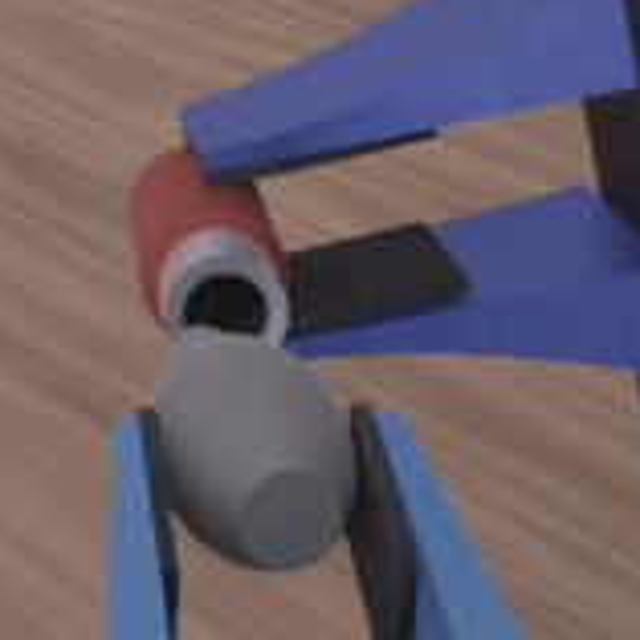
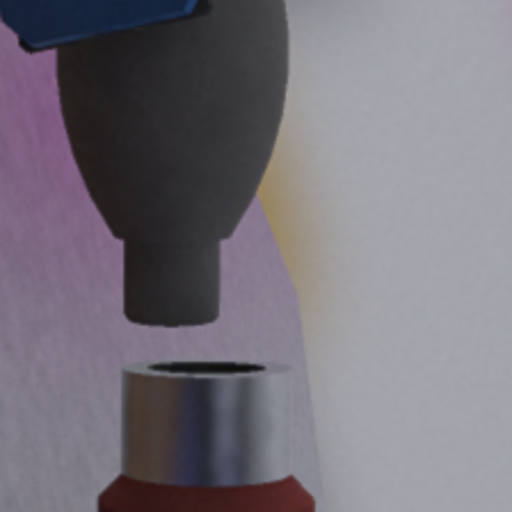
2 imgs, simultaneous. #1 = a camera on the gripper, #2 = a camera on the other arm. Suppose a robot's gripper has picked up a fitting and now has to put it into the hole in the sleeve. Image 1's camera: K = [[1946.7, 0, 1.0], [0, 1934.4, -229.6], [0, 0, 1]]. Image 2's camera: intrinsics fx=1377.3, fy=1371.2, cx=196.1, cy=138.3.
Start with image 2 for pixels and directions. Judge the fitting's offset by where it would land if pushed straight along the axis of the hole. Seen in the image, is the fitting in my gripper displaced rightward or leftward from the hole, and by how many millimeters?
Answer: Leftward, 2 mm
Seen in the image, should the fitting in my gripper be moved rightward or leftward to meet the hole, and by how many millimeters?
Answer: Rightward, 2 mm
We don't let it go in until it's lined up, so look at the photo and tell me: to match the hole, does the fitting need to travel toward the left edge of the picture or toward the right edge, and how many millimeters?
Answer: Toward the right edge, 2 mm
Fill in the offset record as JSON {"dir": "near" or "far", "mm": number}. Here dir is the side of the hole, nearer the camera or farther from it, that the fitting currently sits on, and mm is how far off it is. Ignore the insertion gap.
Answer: {"dir": "far", "mm": 4}
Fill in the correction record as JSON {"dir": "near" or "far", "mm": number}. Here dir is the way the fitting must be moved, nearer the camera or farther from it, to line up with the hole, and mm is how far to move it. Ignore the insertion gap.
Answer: {"dir": "near", "mm": 4}
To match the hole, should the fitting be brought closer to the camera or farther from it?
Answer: Closer
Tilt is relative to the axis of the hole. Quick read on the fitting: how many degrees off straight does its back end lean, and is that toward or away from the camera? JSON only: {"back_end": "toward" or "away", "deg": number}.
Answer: {"back_end": "toward", "deg": 7}
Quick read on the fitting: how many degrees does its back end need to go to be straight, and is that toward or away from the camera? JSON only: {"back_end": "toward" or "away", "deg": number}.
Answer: {"back_end": "away", "deg": 7}
